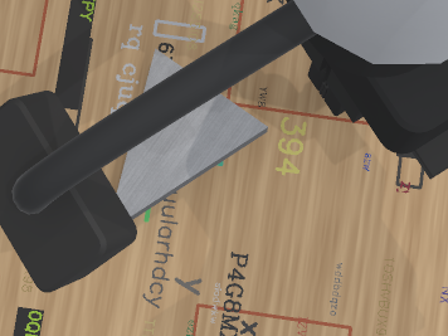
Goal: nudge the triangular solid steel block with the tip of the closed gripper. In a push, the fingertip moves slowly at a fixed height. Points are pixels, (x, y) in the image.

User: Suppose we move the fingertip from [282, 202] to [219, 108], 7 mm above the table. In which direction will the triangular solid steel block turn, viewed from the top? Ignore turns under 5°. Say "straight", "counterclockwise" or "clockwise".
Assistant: counterclockwise
